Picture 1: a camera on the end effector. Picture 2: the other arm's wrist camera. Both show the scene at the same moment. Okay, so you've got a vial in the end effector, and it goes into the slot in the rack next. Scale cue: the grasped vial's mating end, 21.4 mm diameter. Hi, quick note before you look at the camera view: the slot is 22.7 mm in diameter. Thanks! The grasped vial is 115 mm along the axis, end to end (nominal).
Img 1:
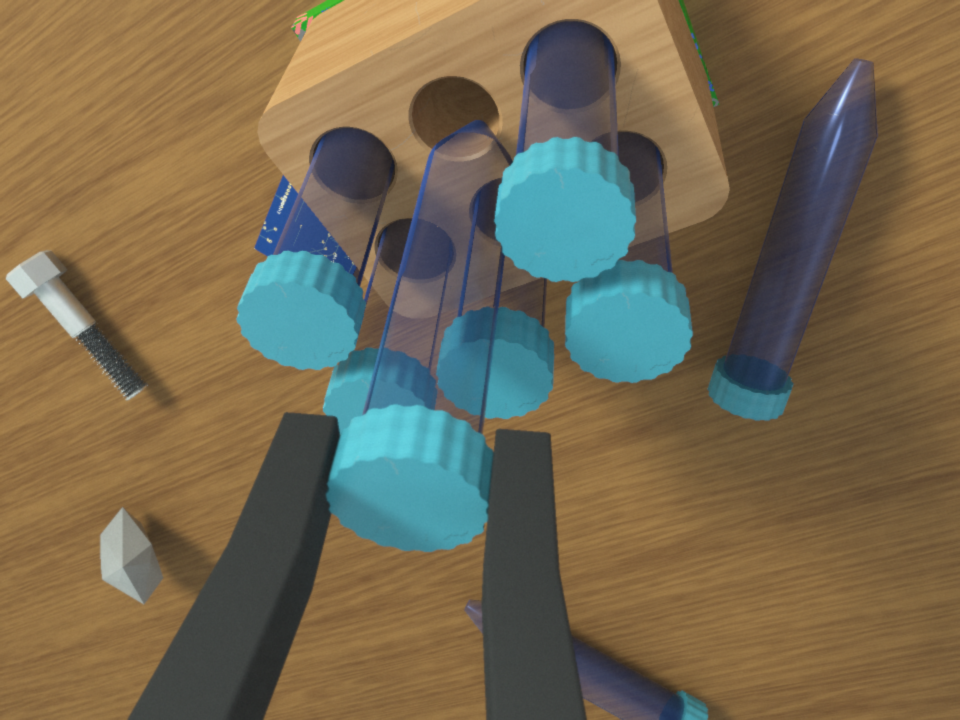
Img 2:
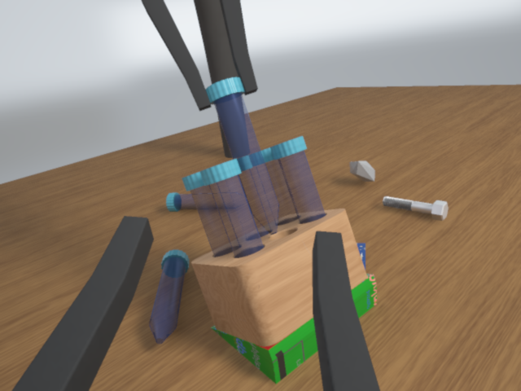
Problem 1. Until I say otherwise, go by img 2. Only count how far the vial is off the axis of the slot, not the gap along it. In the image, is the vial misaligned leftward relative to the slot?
Yes
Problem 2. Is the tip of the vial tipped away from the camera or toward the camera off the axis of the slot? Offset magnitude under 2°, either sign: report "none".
none
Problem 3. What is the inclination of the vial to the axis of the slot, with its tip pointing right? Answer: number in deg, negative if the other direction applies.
0
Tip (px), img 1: [478, 129]
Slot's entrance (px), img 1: [455, 120]
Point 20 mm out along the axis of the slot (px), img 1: [446, 163]
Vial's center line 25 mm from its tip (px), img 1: [467, 185]
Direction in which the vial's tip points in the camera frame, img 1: [0.10, -0.72, 0.69]
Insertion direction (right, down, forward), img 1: [0.09, -0.71, 0.70]
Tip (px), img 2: [273, 233]
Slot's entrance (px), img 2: [282, 233]
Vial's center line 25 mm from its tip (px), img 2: [263, 202]
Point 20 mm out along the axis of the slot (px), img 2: [273, 208]
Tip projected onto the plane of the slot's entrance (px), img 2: [274, 236]
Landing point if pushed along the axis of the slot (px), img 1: [479, 124]
